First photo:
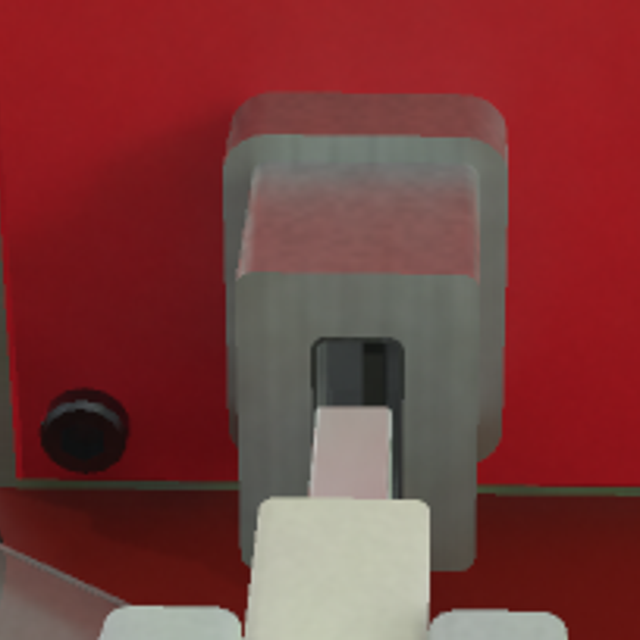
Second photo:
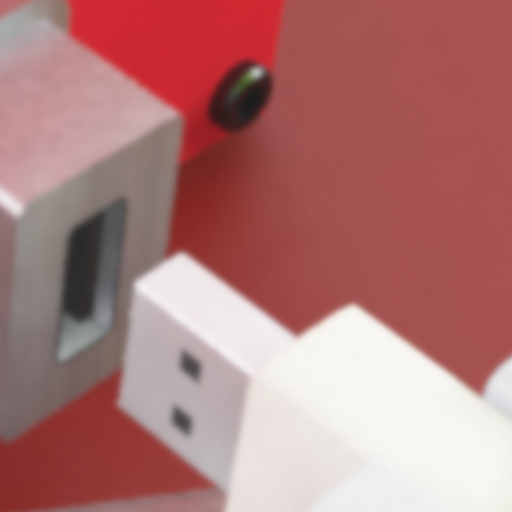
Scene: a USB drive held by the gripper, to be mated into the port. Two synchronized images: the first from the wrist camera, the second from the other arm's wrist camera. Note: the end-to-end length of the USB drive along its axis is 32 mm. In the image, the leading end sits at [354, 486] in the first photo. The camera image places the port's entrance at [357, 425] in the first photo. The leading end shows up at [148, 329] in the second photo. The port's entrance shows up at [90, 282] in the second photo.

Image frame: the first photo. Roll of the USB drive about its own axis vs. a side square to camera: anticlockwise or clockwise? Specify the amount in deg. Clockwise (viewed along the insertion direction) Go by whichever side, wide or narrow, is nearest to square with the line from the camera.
3° anticlockwise

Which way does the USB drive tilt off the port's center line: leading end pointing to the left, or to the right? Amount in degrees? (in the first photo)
0°

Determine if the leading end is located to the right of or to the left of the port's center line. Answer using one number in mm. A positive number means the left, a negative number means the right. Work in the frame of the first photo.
0.0

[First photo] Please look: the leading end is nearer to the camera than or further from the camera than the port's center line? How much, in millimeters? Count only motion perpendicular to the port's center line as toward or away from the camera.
0.2 mm further

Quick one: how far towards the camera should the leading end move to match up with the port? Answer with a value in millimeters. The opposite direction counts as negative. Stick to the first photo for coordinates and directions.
0.2
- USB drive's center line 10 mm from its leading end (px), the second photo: [257, 414]
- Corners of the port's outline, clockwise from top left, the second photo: [70, 231], [125, 198], [109, 330], [57, 364]
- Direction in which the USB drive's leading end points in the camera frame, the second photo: [-0.69, -0.55, 0.47]
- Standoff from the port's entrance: 5.6 mm
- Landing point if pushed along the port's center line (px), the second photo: [90, 284]
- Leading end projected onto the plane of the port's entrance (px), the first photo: [357, 428]

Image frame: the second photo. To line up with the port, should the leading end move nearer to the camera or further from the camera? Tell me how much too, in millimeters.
0.2 mm nearer

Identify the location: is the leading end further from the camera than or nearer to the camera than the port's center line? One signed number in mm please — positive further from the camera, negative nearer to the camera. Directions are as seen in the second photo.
0.2
